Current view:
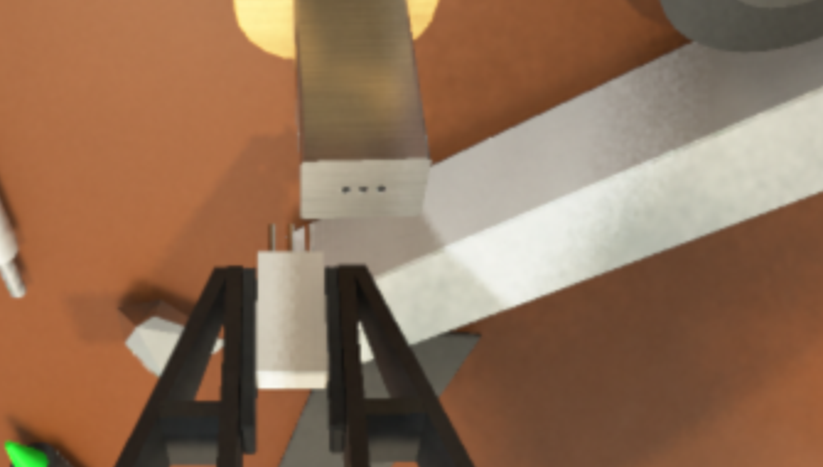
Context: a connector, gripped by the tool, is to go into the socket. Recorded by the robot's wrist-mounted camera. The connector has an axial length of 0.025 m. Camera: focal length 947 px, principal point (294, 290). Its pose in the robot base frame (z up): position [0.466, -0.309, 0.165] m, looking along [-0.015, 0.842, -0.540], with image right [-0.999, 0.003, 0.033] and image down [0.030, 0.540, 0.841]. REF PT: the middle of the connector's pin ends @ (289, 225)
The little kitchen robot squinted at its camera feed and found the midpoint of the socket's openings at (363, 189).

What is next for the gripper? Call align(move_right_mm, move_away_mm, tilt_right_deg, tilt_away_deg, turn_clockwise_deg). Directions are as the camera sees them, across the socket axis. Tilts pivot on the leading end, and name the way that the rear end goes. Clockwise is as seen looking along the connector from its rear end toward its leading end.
align(10.7, 3.1, 1, 6, -2)

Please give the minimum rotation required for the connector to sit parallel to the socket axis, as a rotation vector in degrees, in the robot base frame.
[-6, -1, 0]

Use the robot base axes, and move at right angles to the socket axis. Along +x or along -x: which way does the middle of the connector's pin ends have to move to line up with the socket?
-x

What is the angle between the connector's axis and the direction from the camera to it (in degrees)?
48°

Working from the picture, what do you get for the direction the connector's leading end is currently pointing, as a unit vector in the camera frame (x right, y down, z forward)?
[-0.01, -0.78, 0.62]

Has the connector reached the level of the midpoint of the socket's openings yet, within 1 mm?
no

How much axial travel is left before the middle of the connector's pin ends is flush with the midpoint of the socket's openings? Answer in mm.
7.8 mm

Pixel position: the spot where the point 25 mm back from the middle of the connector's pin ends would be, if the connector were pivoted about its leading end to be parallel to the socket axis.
(295, 388)

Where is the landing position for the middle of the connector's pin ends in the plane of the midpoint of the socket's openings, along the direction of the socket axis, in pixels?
(288, 181)
